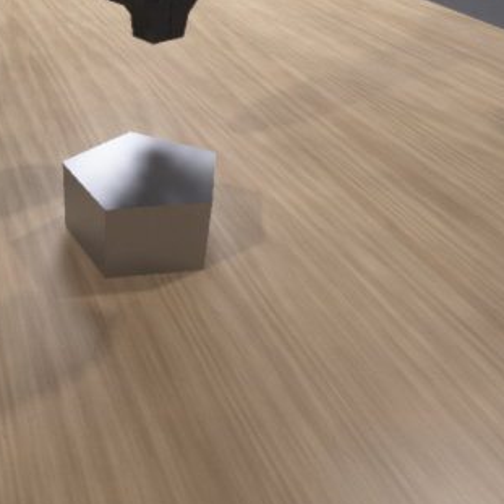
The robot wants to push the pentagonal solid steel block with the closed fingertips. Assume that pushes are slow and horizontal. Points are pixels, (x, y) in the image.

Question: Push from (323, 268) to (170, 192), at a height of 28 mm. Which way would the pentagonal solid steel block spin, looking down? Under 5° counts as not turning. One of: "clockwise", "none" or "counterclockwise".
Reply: none
